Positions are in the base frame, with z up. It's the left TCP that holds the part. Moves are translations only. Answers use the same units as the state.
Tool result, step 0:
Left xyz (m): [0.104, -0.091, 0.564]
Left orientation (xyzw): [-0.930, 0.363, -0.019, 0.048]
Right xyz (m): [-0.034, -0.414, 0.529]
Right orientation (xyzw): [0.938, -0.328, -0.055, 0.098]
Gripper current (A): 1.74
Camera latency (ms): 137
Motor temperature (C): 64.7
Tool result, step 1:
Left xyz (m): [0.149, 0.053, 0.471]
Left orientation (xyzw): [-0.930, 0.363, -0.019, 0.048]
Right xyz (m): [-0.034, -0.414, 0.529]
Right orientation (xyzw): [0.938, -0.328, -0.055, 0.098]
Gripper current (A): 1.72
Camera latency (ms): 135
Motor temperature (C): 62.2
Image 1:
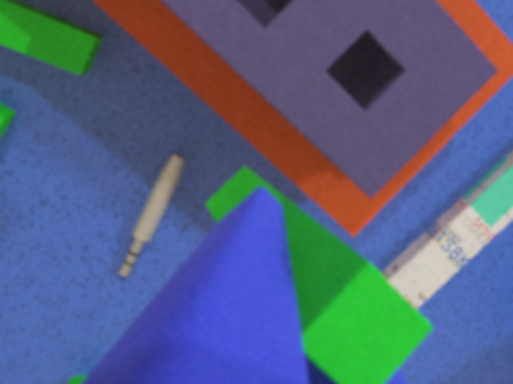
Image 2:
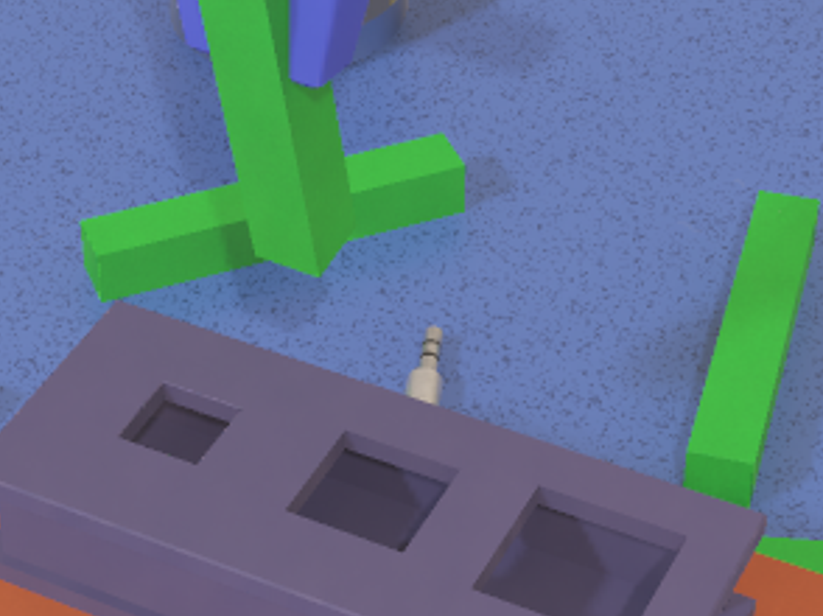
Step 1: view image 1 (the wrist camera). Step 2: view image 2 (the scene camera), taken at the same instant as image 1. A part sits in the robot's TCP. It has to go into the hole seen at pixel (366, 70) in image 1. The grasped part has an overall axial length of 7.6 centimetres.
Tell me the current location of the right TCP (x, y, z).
[-0.034, -0.414, 0.529]
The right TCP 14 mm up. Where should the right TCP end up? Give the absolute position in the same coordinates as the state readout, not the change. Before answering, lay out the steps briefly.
Now at [-0.034, -0.414, 0.529]
Move by [0.000, 0.000, 0.014]
x: -0.034 + 0.000 = -0.034
y: -0.414 + 0.000 = -0.414
z: 0.529 + 0.014 = 0.543
So: [-0.034, -0.414, 0.543]
